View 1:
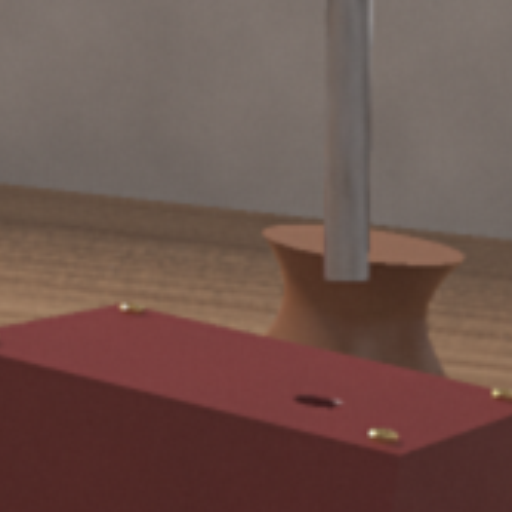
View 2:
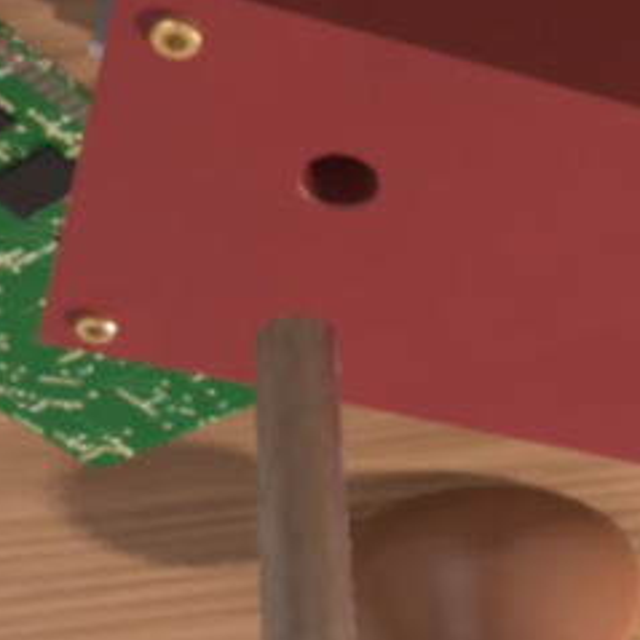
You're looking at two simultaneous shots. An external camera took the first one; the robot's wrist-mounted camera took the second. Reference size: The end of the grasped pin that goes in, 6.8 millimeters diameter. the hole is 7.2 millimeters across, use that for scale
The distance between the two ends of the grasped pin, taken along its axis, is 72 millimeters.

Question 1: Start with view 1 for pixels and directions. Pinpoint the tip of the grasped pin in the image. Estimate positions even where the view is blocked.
[346, 278]
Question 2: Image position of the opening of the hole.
[318, 401]
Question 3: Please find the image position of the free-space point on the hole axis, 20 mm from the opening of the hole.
[335, 272]
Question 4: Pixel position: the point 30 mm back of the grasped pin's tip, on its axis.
[348, 74]
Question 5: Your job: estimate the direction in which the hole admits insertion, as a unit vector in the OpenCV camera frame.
[-0.12, 0.96, 0.25]
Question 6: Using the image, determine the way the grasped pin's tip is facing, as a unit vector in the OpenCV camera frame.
[0.00, 0.98, 0.21]
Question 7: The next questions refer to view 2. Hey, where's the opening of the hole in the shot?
[338, 182]
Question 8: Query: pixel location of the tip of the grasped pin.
[295, 337]
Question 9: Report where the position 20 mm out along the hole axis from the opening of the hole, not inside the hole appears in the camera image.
[322, 357]
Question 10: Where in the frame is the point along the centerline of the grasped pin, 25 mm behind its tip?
[306, 613]
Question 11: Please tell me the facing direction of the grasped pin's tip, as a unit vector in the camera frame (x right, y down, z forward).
[-0.12, -0.79, 0.60]
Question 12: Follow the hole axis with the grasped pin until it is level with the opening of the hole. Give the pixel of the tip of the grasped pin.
[314, 163]
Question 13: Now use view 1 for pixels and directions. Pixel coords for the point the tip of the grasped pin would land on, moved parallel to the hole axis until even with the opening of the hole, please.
[329, 406]
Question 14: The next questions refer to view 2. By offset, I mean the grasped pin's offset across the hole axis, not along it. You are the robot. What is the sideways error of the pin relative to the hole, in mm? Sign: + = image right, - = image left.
-2.4 mm
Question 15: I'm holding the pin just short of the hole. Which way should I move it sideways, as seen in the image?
Right.
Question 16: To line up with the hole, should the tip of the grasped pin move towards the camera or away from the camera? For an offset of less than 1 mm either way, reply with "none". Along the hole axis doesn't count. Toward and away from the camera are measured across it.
Away
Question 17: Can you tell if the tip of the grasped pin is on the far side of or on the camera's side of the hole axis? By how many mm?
Camera's side, 2.2 mm
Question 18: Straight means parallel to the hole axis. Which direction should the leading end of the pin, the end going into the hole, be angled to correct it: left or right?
right
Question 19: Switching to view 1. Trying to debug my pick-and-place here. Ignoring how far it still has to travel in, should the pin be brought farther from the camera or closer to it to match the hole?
Farther
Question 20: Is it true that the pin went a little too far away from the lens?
No
